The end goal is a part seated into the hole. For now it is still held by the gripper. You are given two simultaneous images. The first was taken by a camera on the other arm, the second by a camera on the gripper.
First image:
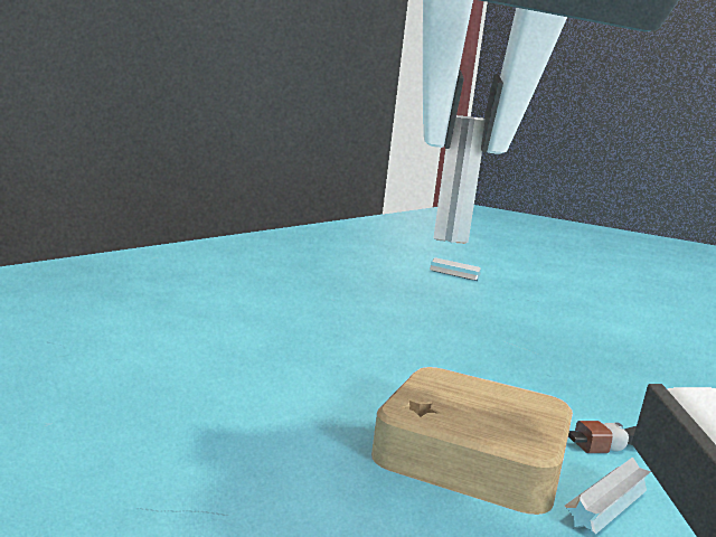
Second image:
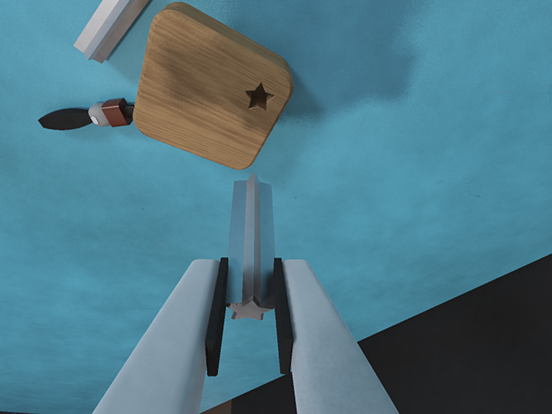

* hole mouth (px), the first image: (420, 407)
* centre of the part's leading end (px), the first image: (450, 241)
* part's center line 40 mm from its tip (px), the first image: (466, 130)
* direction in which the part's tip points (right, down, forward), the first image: [-0.11, 0.97, 0.22]
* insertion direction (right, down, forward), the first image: [-0.11, 0.97, 0.22]
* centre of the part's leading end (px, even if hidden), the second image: (252, 186)
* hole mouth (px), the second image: (259, 98)
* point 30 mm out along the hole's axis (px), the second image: (259, 128)
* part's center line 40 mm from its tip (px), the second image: (250, 293)
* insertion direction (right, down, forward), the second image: [-0.05, -0.70, 0.71]
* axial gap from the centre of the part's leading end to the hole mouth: 65 mm
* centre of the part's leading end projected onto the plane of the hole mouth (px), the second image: (253, 102)
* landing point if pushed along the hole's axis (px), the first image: (426, 405)
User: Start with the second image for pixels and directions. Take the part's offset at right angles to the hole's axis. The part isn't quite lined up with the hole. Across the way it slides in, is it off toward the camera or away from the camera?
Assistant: away
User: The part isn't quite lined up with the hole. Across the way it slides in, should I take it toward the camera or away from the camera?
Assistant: toward
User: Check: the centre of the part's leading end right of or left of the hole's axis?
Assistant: left
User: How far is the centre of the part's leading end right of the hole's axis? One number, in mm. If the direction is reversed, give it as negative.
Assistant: -3
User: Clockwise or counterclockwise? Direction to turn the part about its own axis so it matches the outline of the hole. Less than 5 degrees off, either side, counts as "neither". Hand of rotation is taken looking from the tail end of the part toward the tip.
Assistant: neither
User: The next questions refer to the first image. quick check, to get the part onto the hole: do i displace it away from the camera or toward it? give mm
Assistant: toward the camera, 3 mm
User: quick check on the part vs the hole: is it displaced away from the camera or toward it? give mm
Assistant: away from the camera, 3 mm
